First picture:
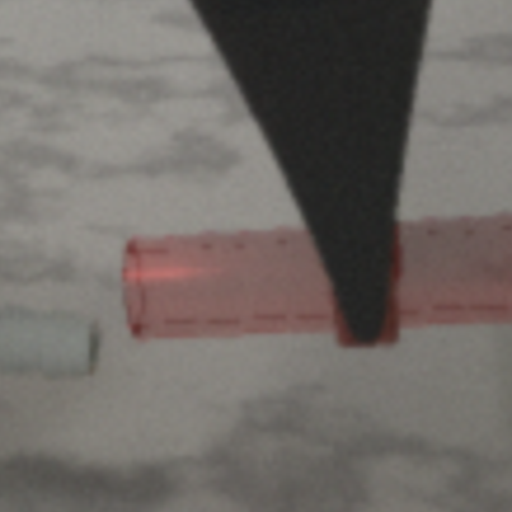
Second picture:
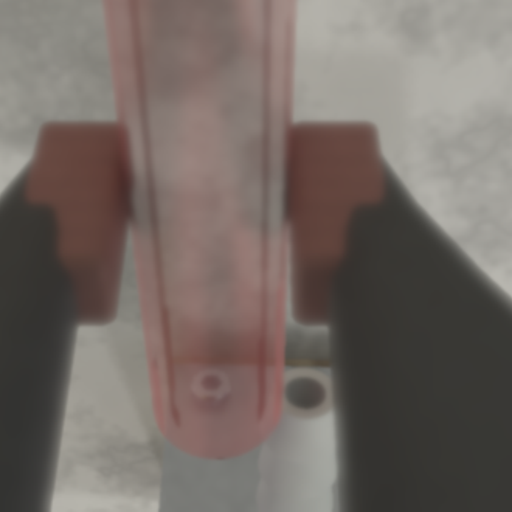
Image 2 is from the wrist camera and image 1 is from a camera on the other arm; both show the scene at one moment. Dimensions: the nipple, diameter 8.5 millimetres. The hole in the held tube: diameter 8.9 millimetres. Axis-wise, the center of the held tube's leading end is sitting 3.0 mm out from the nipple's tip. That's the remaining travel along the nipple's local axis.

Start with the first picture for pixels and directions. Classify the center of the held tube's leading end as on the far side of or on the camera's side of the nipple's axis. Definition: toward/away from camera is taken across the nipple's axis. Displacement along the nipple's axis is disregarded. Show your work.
The first picture: leading end at [133, 288], nipple at [94, 347]
The second picture: leading end at [217, 402], nipple at [305, 392]
Let g be the gap along the axis, d the offset away from the first picture's camera, and s the offset downward in the first picture
s ≈ -7.3 mm
In the first picture it looks 4.1 mm out along the axis: 0.98 g + 0.2 d = 4.1
In the second picture it looks -8.1 mm across the axis (right is positive): -0.96 d + 0.29 s = -8.1
Solving: g = 2.9 mm, d = 6.2 mm
=> Far side
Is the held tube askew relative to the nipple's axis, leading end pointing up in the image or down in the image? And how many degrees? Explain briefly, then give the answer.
Leading end at [133, 288]
30 mm back along its center line: [379, 274]
If it were straight, that would be at [380, 311]
The difference has a component of 36.3 px up in the image
At about 8.57 px/mm, that's 36.3 / 8.57 = 4.2 mm
Its back end leans asin(4.2 / 30) = 8° that way, so its leading end points down in the image
=> Down, 8 degrees
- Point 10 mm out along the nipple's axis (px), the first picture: [177, 355]
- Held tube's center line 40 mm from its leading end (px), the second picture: [203, 62]
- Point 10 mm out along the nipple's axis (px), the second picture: [312, 319]
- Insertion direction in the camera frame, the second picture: [-0.04, 0.84, 0.55]
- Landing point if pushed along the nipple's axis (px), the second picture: [217, 423]
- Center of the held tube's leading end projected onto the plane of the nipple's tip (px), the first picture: [109, 286]
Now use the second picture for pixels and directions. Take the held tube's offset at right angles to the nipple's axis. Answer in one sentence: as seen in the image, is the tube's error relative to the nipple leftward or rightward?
Its error is leftward.
